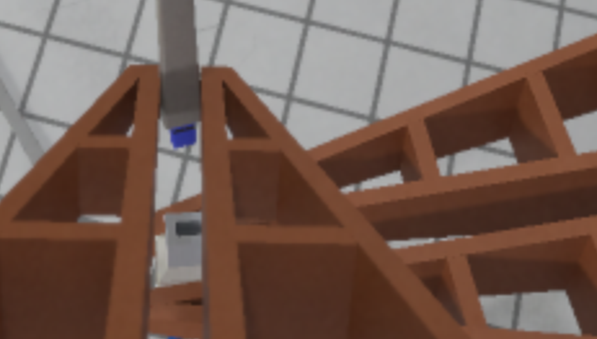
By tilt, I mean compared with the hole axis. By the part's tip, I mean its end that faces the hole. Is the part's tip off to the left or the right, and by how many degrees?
The right, 3°
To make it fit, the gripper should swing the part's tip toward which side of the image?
Left
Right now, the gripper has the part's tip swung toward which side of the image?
Right
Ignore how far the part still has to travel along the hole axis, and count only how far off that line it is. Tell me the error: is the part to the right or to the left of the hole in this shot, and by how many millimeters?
To the left, 1.2 millimeters
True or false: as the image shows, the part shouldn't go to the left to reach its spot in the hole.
True
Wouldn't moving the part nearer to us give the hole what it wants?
Yes
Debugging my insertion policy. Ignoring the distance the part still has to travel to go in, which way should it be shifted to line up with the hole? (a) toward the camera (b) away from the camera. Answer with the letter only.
a
